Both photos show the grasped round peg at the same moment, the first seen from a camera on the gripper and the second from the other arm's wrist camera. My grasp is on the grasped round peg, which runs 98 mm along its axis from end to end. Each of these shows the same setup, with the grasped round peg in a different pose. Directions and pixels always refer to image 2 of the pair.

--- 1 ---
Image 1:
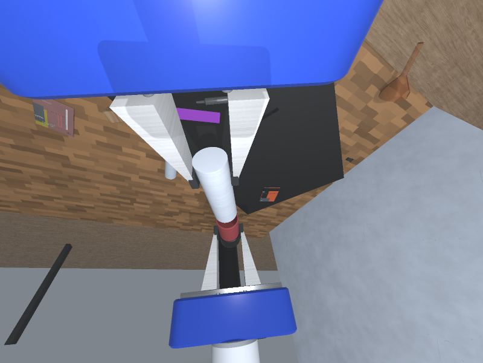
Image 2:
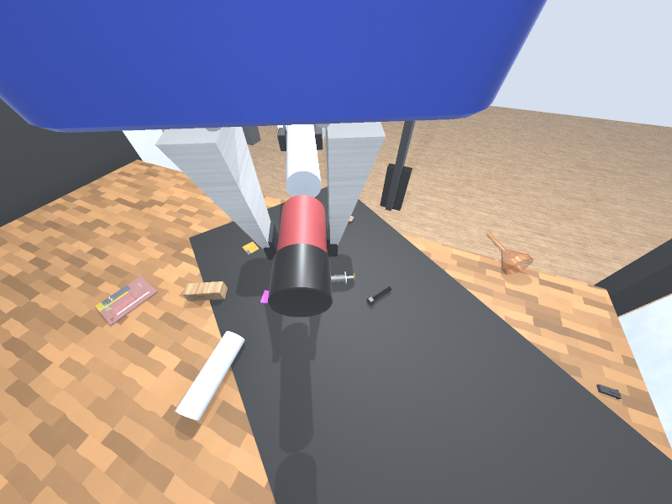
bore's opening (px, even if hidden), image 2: (303, 212)
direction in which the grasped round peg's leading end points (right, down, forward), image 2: [0.11, 0.81, -0.57]

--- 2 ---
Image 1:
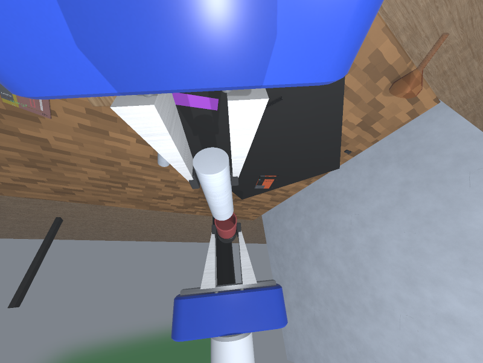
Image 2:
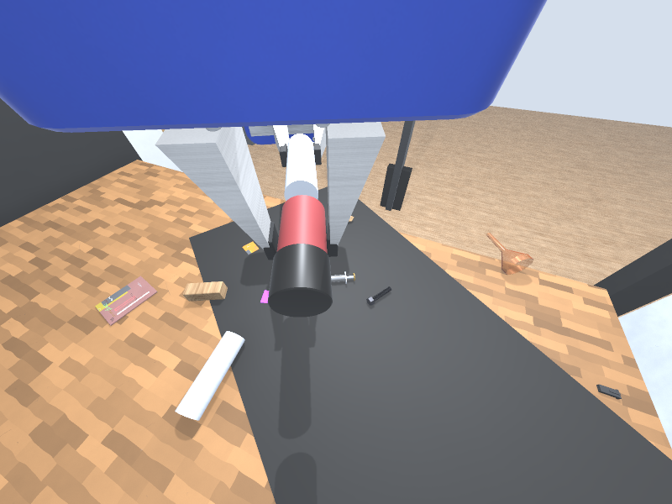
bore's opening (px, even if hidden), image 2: (303, 212)
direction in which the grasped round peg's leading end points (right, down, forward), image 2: [0.10, 0.75, -0.65]

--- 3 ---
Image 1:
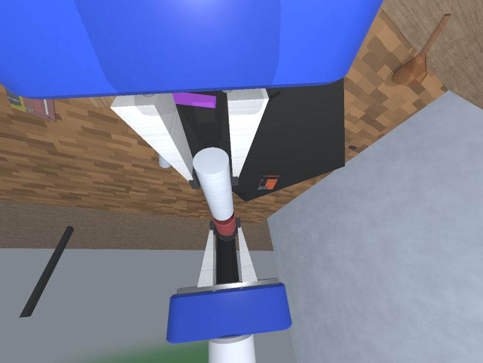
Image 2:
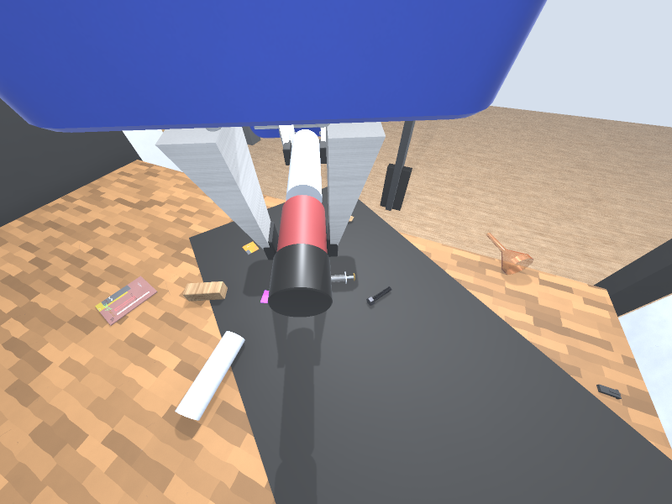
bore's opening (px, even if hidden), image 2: (303, 212)
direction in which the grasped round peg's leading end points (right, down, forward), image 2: [0.06, 0.78, -0.62]

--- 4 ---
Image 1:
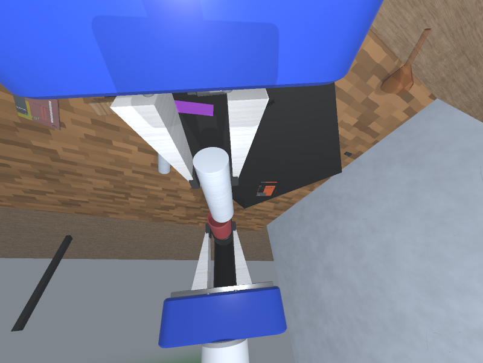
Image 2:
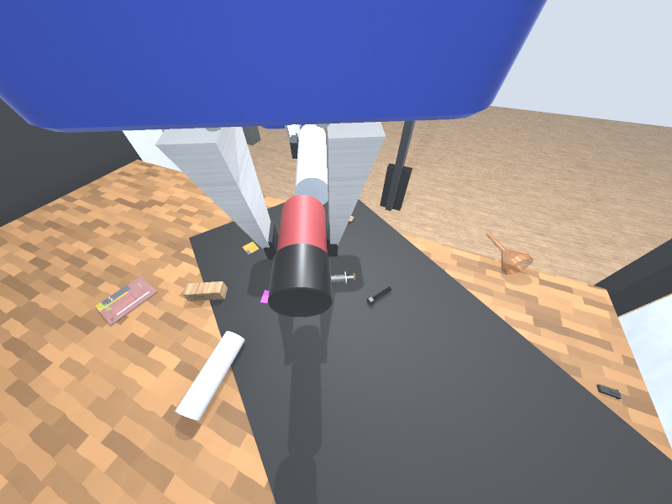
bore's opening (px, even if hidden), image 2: (303, 212)
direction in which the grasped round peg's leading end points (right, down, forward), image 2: [0.06, 0.79, -0.61]

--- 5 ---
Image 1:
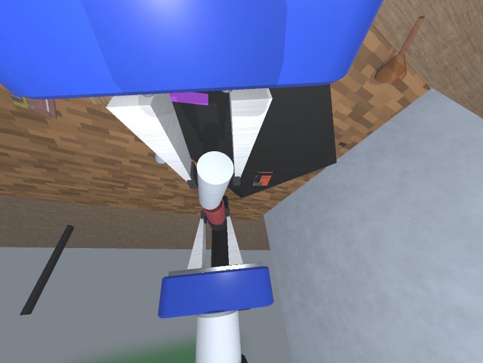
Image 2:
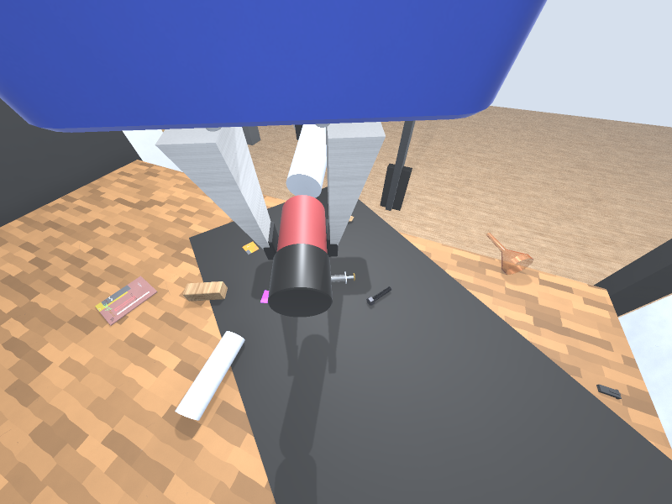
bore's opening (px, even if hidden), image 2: (303, 212)
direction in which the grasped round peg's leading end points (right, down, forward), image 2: [-0.14, 0.90, -0.41]

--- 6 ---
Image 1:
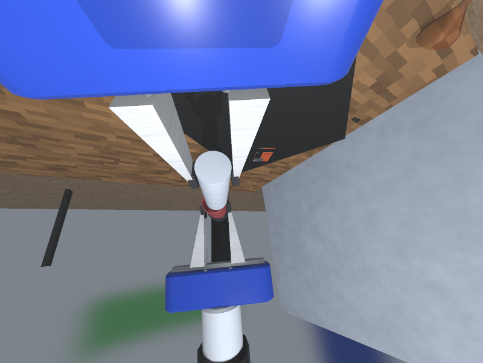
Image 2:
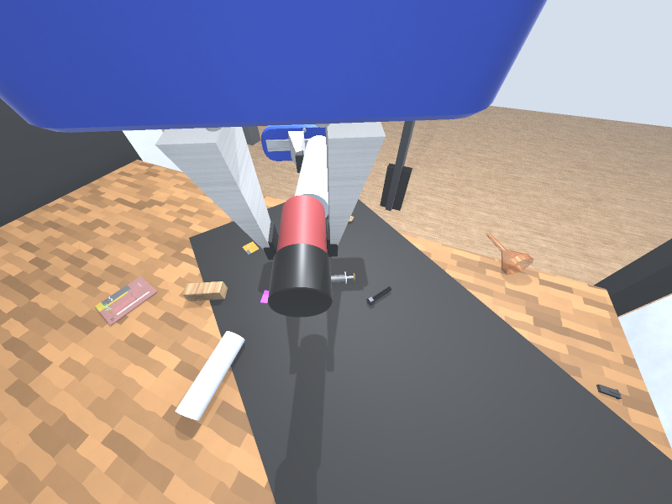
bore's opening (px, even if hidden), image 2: (303, 212)
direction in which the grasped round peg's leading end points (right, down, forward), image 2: [-0.03, 0.78, -0.62]
